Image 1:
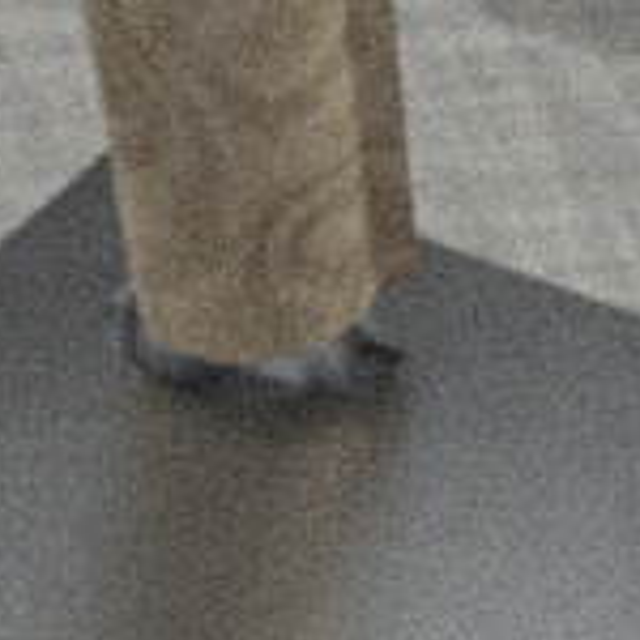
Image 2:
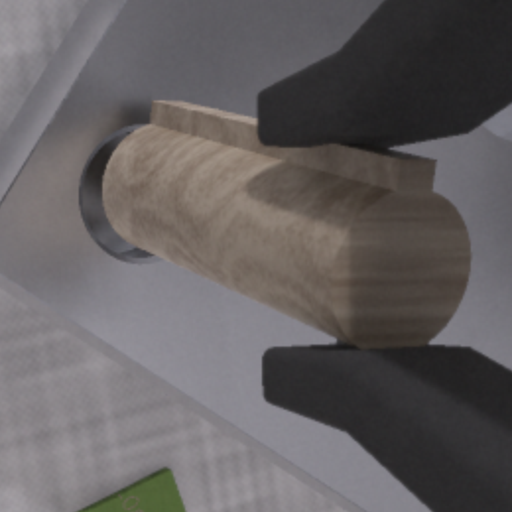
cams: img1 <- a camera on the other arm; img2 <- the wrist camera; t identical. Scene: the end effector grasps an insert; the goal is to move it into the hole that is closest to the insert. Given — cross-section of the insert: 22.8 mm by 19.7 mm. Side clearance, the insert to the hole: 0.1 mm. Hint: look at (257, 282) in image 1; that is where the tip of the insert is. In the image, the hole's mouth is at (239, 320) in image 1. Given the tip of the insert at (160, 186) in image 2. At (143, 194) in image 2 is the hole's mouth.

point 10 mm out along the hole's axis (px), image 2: (170, 196)
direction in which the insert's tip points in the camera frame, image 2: [-0.45, -0.27, 0.85]
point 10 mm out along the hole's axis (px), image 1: (241, 212)
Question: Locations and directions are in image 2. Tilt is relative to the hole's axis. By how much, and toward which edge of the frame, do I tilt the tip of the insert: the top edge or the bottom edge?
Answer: 8° toward the bottom edge
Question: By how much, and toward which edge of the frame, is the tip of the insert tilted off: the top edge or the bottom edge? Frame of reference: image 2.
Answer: 8° toward the top edge
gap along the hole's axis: 4 mm
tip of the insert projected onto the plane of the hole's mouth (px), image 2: (149, 186)
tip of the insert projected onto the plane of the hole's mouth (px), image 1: (256, 327)
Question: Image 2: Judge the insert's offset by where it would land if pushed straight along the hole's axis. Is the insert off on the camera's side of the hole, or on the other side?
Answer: the other side
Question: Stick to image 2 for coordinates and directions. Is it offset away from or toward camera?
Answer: Away
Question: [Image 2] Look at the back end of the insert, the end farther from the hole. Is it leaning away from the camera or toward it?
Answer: Away
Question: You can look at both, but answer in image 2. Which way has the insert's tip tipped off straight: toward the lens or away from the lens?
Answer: Toward the lens, by 4°.
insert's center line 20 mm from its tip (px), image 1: (225, 65)
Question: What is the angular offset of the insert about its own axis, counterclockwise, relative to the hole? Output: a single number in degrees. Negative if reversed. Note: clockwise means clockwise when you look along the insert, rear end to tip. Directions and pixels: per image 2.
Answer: 33
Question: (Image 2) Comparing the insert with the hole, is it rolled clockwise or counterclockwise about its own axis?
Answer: counterclockwise
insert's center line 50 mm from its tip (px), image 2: (355, 256)
